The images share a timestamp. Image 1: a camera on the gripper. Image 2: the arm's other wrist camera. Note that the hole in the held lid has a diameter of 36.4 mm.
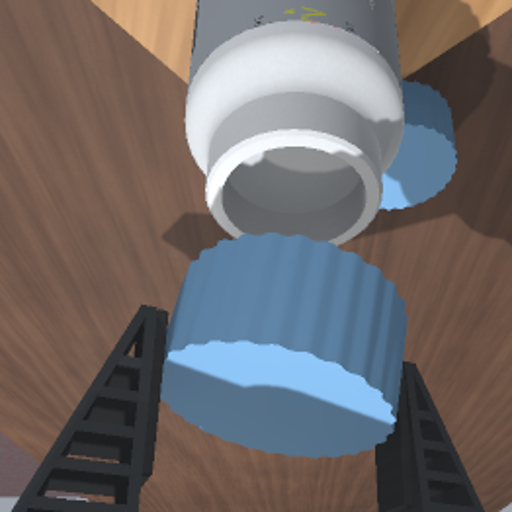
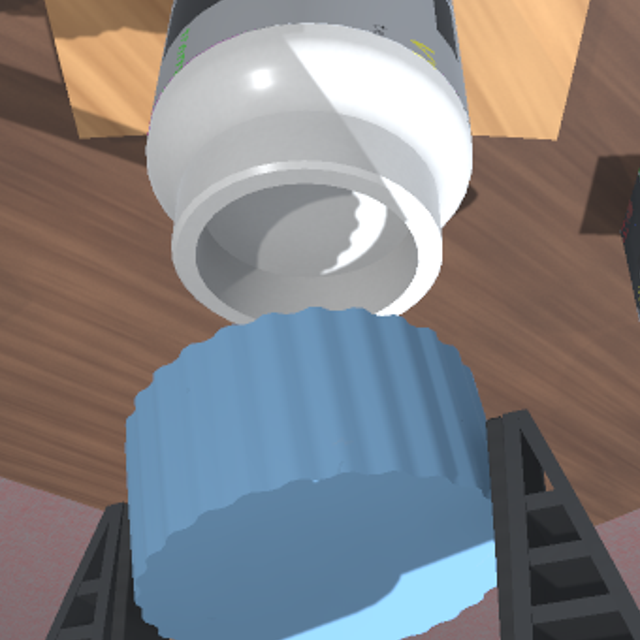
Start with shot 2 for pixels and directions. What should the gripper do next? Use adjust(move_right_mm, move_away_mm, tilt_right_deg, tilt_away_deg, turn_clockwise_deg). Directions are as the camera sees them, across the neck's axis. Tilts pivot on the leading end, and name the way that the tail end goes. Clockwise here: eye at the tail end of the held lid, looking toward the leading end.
adjust(0.0, -0.1, -9, 6, 0)
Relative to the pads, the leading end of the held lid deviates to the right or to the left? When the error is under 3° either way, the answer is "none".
Left
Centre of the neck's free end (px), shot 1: x=293, y=202
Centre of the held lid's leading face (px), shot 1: x=293, y=311
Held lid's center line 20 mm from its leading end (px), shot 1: x=272, y=407
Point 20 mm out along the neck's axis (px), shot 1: x=293, y=286
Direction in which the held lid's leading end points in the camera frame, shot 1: [0.19, -0.87, 0.45]
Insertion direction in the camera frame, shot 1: [0.01, -0.92, 0.40]
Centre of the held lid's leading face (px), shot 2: x=303, y=429
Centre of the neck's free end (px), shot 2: x=306, y=261
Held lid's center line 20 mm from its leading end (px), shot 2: x=329, y=580
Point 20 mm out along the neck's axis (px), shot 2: x=303, y=388
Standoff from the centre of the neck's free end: 25.7 mm
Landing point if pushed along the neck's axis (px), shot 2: x=306, y=262
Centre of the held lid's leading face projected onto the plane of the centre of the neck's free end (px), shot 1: x=294, y=201
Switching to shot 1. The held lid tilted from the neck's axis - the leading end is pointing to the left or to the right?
Right
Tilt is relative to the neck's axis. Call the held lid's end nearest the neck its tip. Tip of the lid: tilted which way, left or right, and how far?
10° to the right
